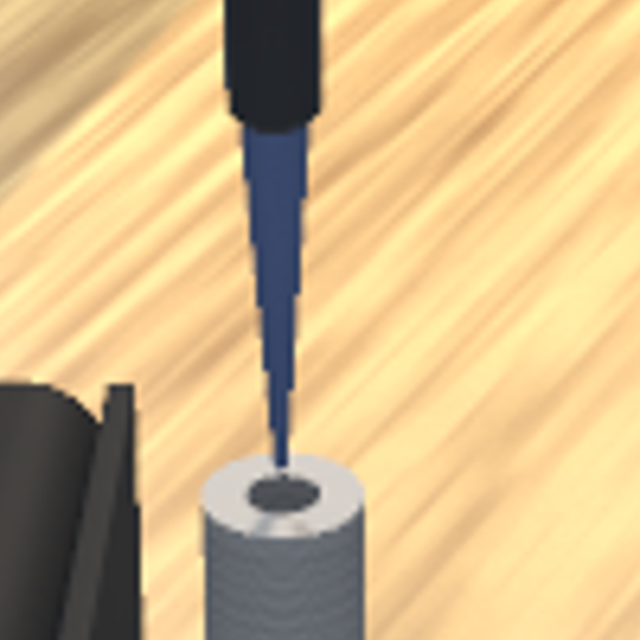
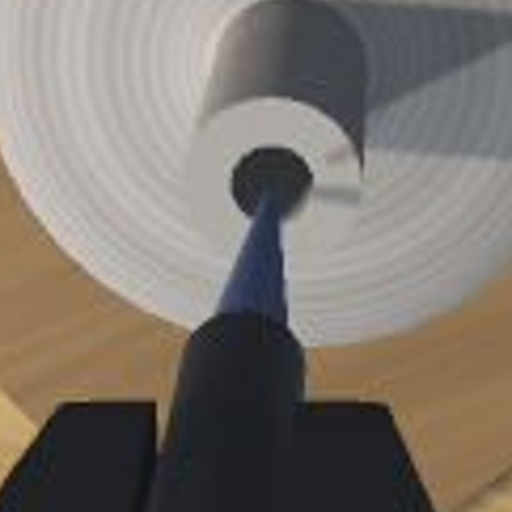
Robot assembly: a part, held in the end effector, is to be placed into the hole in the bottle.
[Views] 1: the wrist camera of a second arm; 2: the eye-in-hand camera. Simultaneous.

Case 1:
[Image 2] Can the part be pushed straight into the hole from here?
Yes. It's lined up and straight, so guide it straight in.
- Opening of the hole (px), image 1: (282, 494)
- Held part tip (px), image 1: (280, 466)
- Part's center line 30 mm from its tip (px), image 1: (274, 114)
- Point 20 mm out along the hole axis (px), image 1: (279, 265)
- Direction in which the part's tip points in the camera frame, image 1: [-0.01, 0.83, 0.56]
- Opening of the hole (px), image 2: (272, 185)
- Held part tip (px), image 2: (270, 198)
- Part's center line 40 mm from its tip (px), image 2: (232, 436)
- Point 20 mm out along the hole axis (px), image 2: (256, 285)
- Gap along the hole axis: 2.5 mm
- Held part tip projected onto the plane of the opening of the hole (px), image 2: (272, 187)
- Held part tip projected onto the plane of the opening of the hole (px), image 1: (281, 494)

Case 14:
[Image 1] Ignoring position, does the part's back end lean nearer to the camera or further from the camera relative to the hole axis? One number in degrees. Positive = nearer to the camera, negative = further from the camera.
0
